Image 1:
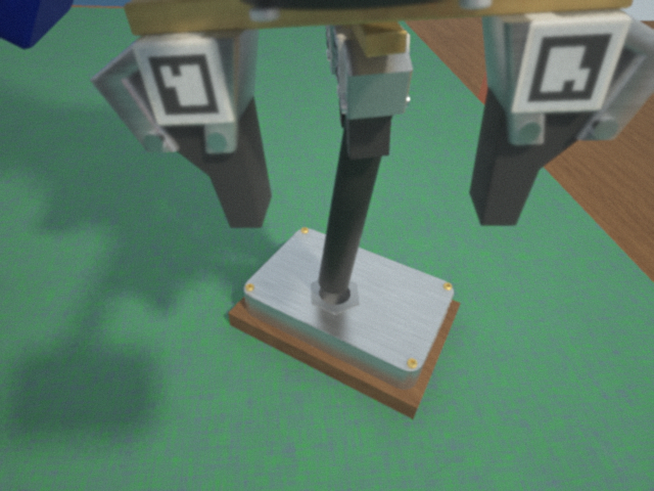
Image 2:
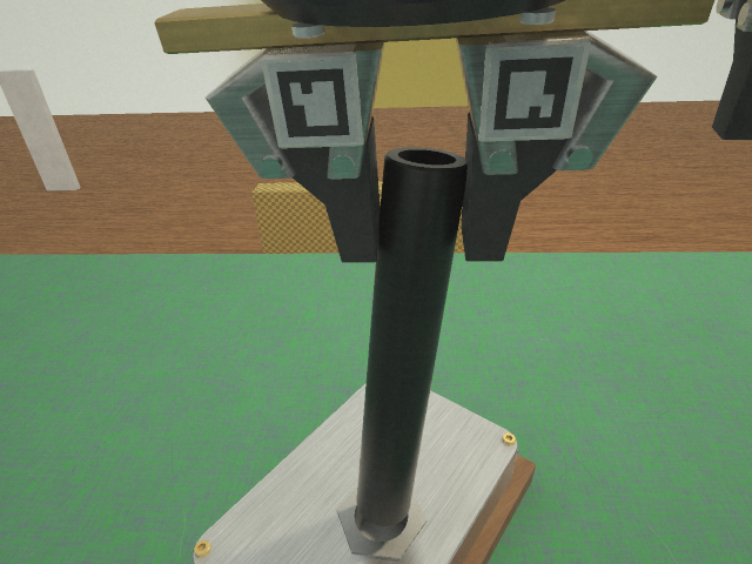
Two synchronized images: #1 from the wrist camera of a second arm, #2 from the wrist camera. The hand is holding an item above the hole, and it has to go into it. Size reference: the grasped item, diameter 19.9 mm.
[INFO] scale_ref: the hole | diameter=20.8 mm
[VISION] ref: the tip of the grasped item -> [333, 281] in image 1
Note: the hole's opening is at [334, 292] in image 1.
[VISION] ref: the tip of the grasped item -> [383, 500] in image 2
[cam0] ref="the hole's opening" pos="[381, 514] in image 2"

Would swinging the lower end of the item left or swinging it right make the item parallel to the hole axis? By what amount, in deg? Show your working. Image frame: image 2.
Lower end at [383, 500]
50 mm back along its center line: [396, 399]
If it were straight, that would be at [379, 406]
The difference has a component of 16.9 px right
At about 3.19 px/mm, that's 16.9 / 3.19 = 5.3 mm
Its upper end leans asin(5.3 / 50) = 6° that way, so its lower end points left
Final answer: Right, 6 degrees
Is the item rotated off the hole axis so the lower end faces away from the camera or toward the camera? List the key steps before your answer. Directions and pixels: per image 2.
If it were straight, the item would be seen about 32° from end-on
It's seen about 36° from end-on
Its upper end leans 36 - 32 = 4° away from the camera, so its lower end points toward the camera
Final answer: Toward
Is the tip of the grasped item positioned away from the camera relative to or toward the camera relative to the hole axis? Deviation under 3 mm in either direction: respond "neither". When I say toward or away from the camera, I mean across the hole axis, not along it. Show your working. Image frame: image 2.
Image 2: lower end at [383, 500], hole at [381, 514]
Image 1: lower end at [333, 281], hole at [334, 292]
Let g be the gap along the axis, d the offset away from image 2's camera, and s the offset to the right in image 2
s ≈ 1.1 mm
In image 2 it looks 4.5 mm out along the axis: 0.51 g + 0.86 d = 4.5
In image 1 it looks -1.3 mm across the axis (right is positive): 0.96 d + 0.27 s = -1.3
Solving: g = 11.6 mm, d = -1.7 mm
Final answer: neither
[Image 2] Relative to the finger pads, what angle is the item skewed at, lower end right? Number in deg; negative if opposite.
-7
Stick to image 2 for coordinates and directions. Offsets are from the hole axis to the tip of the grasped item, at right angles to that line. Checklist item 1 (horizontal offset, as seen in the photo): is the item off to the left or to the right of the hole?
Right
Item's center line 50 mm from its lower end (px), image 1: [345, 223]
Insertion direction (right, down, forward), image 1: [-0.05, 0.75, 0.65]
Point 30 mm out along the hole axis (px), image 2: [379, 466]
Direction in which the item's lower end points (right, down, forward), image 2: [-0.07, 0.87, 0.49]
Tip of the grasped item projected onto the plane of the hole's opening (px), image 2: [384, 518]
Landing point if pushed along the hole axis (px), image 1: [332, 294]
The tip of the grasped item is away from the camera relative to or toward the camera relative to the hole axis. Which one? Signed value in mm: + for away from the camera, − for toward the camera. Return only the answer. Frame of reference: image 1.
-1.5
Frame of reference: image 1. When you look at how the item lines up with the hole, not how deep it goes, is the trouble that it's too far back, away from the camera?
No
